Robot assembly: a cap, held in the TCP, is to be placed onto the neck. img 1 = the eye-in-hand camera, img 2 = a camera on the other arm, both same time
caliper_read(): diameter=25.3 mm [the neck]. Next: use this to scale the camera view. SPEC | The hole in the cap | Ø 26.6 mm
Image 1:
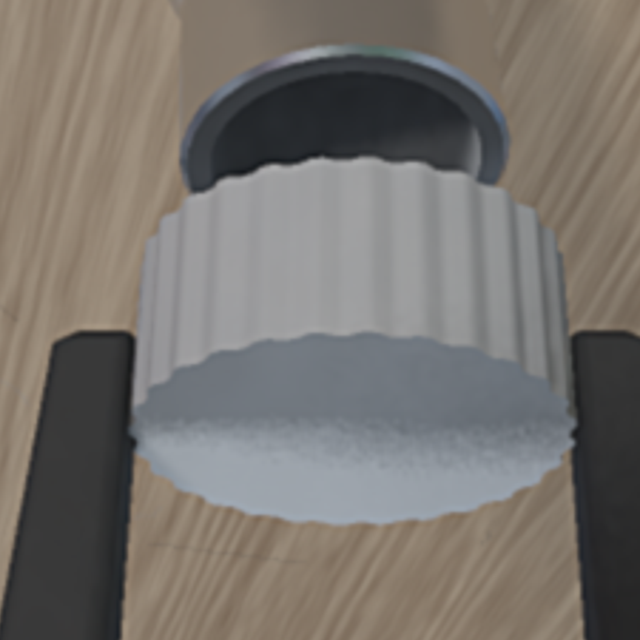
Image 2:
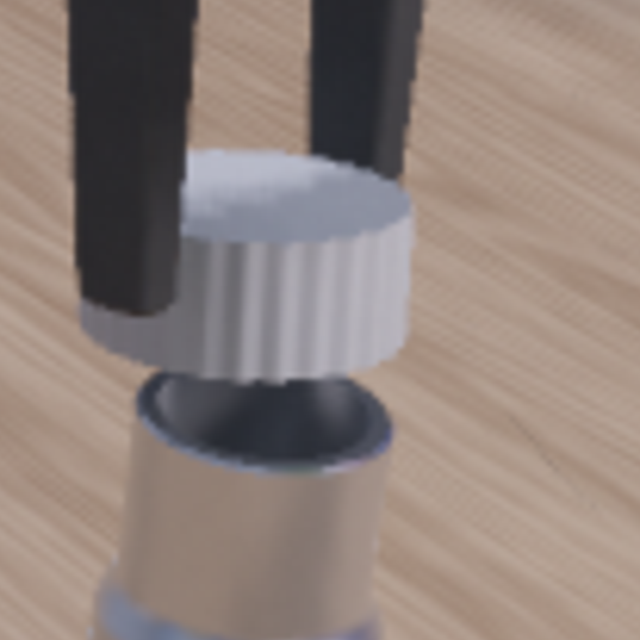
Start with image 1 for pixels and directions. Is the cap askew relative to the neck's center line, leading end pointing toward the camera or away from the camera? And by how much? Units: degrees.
6.8 degrees toward
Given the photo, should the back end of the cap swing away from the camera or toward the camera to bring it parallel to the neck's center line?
Toward
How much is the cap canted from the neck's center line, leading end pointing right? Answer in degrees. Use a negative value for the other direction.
3.9
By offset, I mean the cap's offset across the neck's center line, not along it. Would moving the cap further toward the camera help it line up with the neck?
Yes
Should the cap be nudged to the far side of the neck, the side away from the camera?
No
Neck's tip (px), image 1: [346, 164]
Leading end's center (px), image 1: [352, 273]
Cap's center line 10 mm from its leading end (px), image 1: [352, 395]
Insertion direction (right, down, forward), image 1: [-0.06, -0.72, 0.69]
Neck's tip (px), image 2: [265, 409]
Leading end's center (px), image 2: [241, 327]
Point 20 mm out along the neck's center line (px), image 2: [289, 221]
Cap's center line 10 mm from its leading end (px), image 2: [246, 228]
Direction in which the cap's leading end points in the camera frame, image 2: [-0.03, 0.95, 0.30]
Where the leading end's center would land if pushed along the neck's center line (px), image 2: [233, 395]
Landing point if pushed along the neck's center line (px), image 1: [346, 196]
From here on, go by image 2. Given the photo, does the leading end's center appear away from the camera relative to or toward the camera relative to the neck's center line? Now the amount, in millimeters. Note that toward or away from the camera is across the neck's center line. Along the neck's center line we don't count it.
2 mm away
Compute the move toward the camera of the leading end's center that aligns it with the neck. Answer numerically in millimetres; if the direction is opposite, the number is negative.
2
